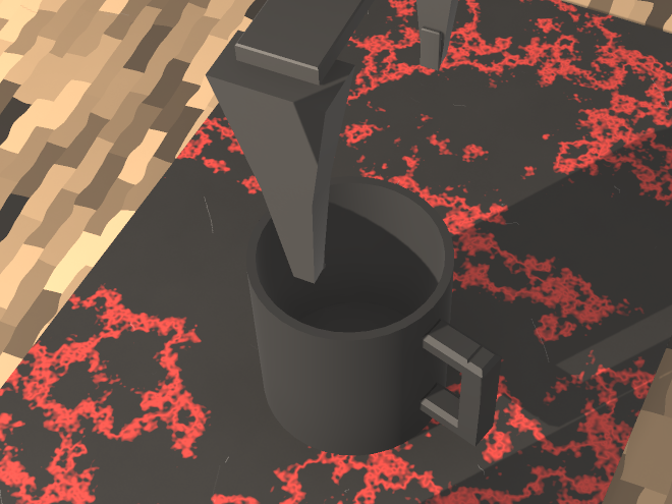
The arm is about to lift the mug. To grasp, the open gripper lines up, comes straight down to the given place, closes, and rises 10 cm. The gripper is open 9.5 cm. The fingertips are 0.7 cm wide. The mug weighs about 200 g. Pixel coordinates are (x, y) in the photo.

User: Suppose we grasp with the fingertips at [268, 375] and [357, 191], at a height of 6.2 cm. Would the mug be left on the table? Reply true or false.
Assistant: false
